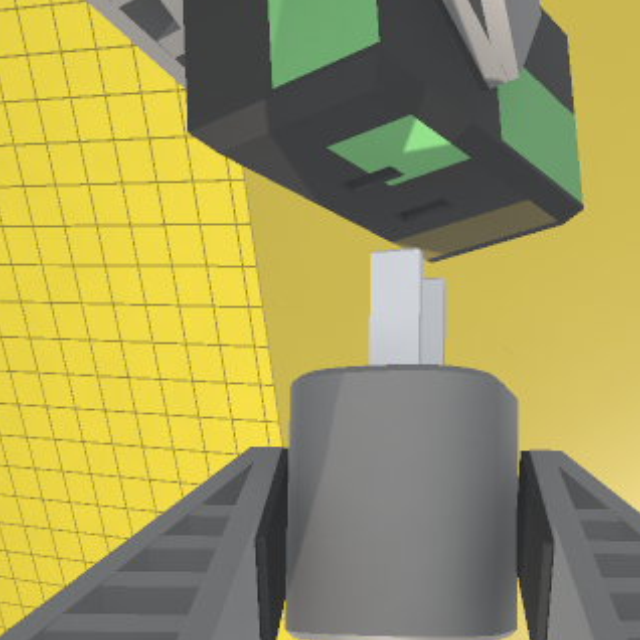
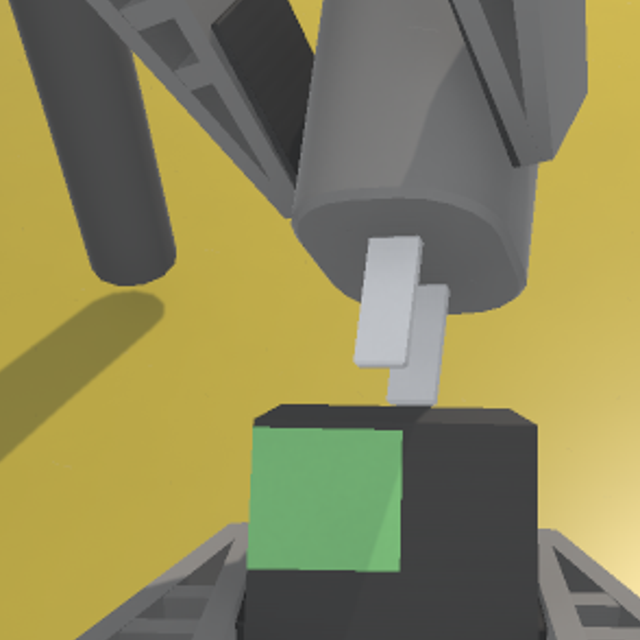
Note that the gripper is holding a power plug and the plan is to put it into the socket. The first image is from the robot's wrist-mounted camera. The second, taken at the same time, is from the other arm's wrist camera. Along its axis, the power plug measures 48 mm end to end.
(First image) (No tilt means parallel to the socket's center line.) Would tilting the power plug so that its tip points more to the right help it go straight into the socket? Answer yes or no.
no
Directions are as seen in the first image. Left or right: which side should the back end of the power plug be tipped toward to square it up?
Right
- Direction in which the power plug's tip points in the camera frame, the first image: [0.01, -1.00, 0.08]
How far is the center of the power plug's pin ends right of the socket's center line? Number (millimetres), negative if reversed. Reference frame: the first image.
0.9
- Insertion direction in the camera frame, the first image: [-0.06, -0.99, 0.14]
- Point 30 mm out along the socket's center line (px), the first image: (413, 416)
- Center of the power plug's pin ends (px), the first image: (410, 265)
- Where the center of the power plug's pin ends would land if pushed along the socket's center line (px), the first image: (404, 190)
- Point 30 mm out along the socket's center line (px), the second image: (411, 239)
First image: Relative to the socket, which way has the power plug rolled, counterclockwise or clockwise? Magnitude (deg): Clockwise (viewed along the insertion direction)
Clockwise, 18 deg
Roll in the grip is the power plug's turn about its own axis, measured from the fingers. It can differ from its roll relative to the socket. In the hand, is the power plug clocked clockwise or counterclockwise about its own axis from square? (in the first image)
Counterclockwise
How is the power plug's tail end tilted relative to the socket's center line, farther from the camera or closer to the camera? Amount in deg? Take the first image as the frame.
Farther, 3 deg
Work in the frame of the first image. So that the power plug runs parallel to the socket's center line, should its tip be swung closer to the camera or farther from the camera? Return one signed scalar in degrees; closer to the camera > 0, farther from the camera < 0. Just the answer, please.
-3
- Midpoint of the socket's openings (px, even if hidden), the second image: (407, 470)
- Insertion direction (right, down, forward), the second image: [-0.02, 0.98, -0.18]
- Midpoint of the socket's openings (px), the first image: (398, 195)
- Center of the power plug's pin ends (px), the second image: (396, 386)
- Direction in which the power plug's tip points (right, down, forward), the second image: [-0.11, 0.98, -0.19]
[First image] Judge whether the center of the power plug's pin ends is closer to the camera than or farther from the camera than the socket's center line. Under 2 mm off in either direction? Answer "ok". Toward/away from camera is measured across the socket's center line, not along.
ok
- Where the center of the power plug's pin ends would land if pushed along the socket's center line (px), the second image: (395, 468)
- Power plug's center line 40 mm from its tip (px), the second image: (432, 91)
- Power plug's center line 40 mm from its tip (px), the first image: (406, 573)
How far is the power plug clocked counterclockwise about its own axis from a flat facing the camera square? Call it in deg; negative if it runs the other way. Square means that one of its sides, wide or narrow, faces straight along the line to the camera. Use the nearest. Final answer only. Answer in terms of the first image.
15
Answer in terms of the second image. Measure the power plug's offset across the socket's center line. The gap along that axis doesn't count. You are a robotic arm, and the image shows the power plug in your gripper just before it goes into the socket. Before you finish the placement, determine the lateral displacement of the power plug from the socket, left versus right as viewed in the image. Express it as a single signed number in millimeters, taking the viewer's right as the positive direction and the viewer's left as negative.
-1.5 mm
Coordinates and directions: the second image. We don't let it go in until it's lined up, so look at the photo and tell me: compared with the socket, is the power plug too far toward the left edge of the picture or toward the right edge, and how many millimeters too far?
Toward the left edge, 1.5 mm
